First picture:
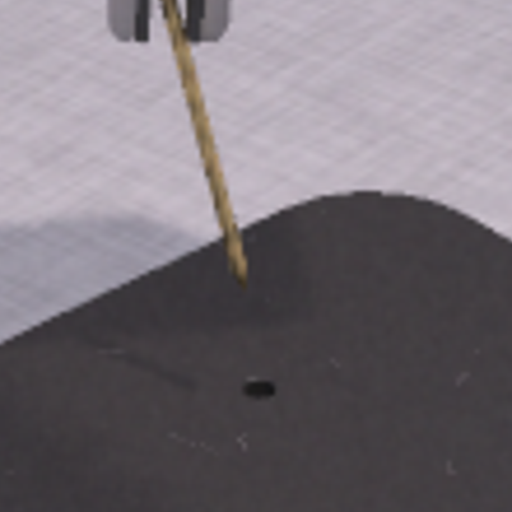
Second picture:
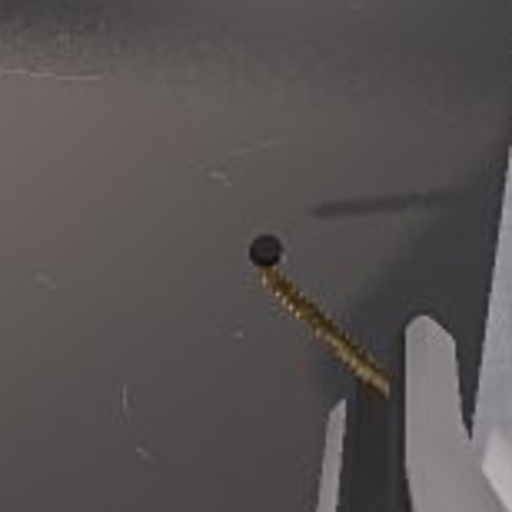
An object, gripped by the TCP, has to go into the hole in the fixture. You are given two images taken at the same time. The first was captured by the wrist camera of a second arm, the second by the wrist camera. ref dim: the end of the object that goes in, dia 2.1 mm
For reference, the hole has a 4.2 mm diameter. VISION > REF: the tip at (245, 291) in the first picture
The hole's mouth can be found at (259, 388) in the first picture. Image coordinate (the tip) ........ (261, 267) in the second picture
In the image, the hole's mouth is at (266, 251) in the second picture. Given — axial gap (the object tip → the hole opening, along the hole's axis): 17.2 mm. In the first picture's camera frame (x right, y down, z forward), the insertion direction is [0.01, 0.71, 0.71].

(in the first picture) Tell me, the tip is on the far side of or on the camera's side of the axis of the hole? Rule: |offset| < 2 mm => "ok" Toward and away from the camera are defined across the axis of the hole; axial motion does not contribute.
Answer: camera's side

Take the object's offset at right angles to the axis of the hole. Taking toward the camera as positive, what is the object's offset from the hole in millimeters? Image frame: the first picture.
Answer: 2.5 mm

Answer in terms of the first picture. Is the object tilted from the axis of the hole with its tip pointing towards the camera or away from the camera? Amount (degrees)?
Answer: towards, 17°

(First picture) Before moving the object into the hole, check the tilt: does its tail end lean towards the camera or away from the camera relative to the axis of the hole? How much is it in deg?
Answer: away, 17°

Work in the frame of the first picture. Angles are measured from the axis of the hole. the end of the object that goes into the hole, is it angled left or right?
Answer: right

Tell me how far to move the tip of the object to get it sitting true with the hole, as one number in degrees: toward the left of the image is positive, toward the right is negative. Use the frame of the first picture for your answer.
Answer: 13°
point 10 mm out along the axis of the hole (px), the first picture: (258, 326)
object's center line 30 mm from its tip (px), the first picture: (185, 64)
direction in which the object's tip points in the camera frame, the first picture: [0.24, 0.86, 0.46]
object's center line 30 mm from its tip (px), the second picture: (362, 364)
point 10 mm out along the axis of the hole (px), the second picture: (265, 274)
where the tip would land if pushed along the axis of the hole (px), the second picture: (262, 229)
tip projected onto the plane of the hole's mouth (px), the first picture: (247, 400)

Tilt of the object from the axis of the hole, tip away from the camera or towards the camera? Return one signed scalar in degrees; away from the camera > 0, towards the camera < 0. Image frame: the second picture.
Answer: -3

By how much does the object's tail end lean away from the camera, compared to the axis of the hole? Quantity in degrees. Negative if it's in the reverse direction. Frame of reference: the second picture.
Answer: 3
